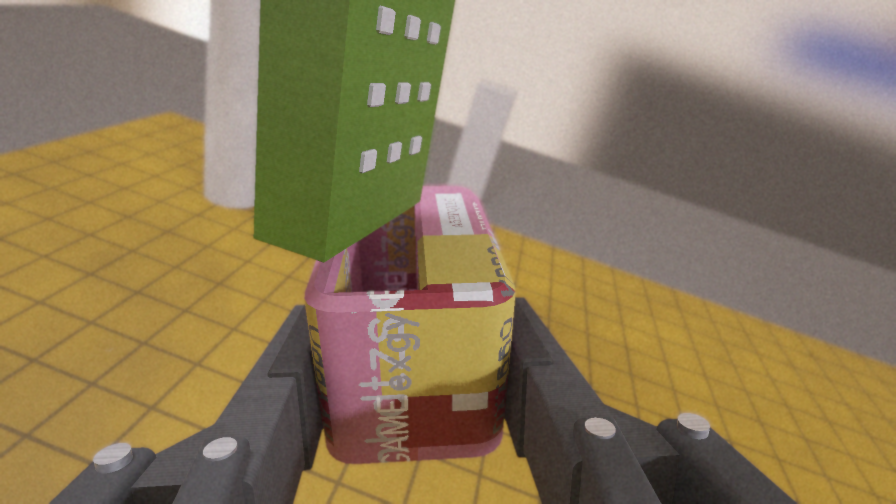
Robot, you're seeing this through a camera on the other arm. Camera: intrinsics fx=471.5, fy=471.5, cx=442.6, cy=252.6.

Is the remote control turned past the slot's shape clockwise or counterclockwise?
clockwise
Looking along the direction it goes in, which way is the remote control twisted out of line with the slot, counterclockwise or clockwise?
It's twisted 23° clockwise out of line.
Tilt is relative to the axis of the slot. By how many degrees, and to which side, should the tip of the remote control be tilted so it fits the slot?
11° to the right
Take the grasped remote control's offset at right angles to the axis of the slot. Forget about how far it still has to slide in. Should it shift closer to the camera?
No
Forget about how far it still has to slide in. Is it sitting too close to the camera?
Yes
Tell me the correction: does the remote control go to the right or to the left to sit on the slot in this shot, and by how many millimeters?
To the right, 7 millimeters
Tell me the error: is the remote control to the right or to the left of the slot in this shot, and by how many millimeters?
To the left, 7 millimeters
